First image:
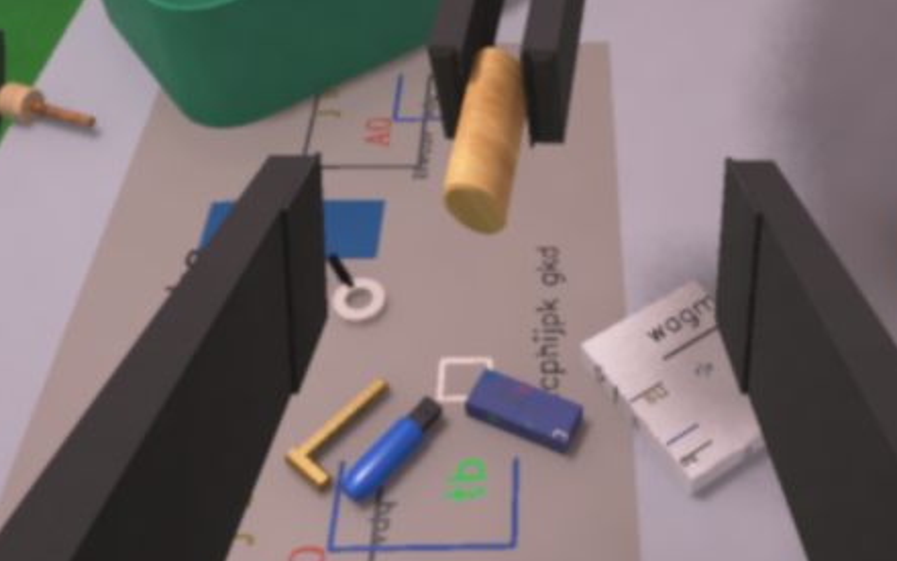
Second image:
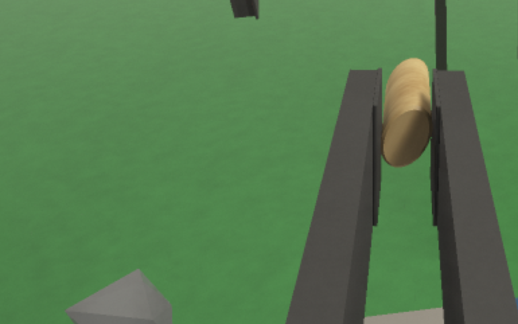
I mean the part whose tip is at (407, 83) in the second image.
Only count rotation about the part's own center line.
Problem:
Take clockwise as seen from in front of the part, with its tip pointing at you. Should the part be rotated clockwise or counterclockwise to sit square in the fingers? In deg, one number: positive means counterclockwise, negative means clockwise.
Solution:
-24.8
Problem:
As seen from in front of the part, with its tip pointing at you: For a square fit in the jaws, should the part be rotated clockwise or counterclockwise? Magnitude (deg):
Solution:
Clockwise, 24.8°
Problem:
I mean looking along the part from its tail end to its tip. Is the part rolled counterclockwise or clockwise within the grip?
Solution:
Clockwise
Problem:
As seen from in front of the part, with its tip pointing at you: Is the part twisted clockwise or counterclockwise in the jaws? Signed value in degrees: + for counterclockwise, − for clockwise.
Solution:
24.8
